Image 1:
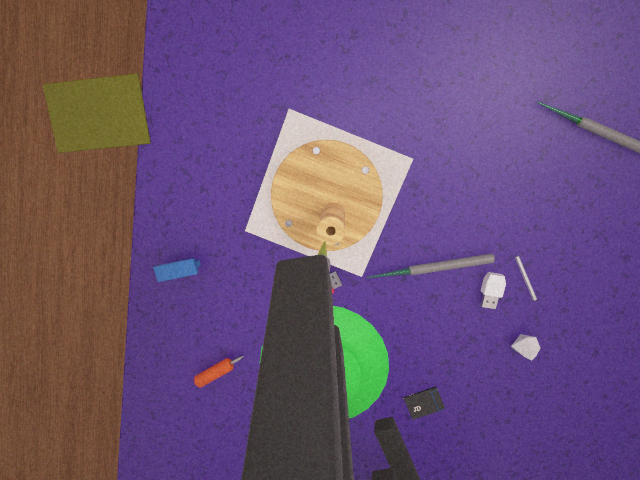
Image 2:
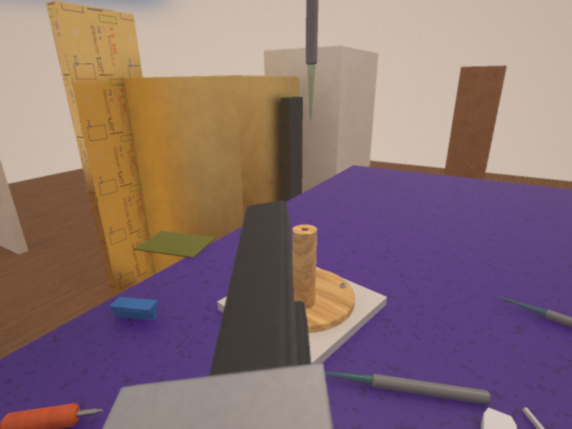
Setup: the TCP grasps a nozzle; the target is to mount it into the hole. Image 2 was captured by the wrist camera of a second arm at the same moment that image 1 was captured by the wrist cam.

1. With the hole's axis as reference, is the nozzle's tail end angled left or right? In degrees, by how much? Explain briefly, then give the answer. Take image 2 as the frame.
Tip at (310, 120)
50 mm back along its center line: (311, 43)
If it were straight, that would be at (311, 43)
The difference has a component of 0.0 px right
At about 1.5 px/mm, that's 0.0 / 1.5 = 0.0 mm
Its tail end leans asin(0.0 / 50) = 0° that way
Final answer: 0 degrees

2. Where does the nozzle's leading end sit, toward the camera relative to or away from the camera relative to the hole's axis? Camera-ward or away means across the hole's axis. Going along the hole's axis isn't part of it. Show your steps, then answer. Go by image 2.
Image 2: tip at (310, 120), hole at (304, 229)
Image 1: tip at (324, 242), hole at (330, 231)
Let g be the gap along the axis, d the offset away from image 2's camera, and s the offset to the right in image 2
s ≈ 3.2 mm
In image 2 it looks 78.4 mm out along the axis: 0.92 g + 0.4 d = 78.4
In image 1 it looks 5.8 mm out along the axis: 0.21 g - 0.87 d - 0.44 s = 5.8
Solving: g = 80.4 mm, d = 11.1 mm
Final answer: away

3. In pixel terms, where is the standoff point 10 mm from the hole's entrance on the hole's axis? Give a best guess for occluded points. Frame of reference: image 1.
(330, 234)

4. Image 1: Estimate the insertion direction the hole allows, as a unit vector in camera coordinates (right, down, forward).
[0.06, -0.23, 0.97]

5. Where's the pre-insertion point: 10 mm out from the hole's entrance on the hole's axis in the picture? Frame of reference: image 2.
(304, 217)

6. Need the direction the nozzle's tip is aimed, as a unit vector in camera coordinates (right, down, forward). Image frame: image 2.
[0.01, 0.93, 0.36]

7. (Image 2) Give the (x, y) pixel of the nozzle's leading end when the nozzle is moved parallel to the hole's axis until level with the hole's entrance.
(308, 224)

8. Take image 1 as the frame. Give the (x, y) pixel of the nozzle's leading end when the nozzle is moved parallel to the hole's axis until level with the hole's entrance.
(330, 214)
